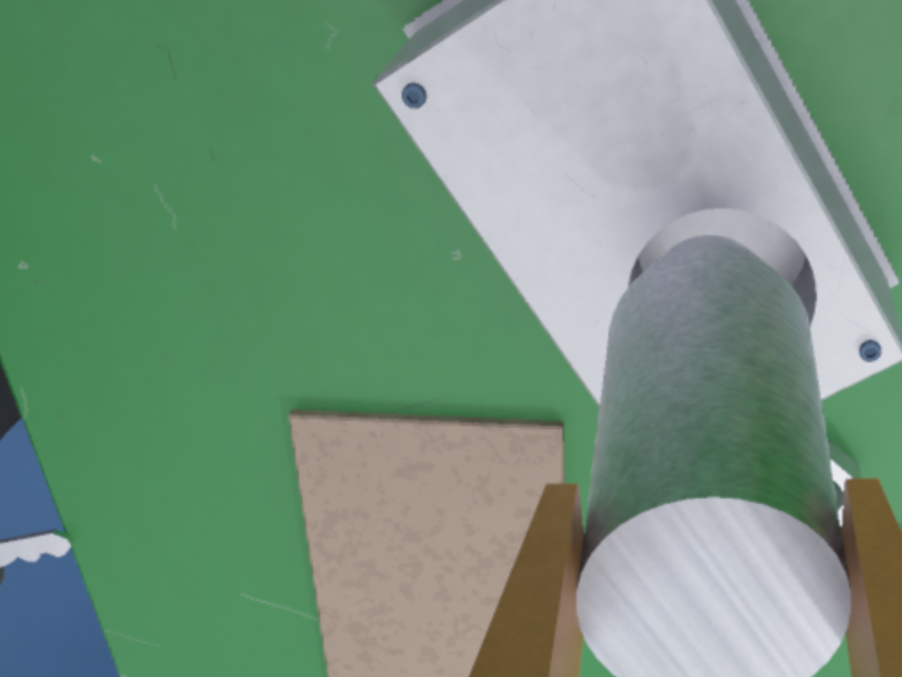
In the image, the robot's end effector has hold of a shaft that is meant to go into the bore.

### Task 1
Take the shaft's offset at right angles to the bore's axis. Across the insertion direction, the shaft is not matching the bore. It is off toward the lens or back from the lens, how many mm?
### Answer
Toward the lens, 10 mm.
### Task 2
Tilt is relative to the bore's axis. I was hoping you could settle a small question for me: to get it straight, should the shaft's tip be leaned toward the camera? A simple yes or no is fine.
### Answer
No
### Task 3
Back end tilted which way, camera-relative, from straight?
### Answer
Away from the camera.
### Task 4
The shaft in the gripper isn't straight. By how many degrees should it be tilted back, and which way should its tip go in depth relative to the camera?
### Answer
3°, tip away from the camera
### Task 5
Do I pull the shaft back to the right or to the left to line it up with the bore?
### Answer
right
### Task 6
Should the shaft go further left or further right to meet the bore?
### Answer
right
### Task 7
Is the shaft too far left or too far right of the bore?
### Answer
left
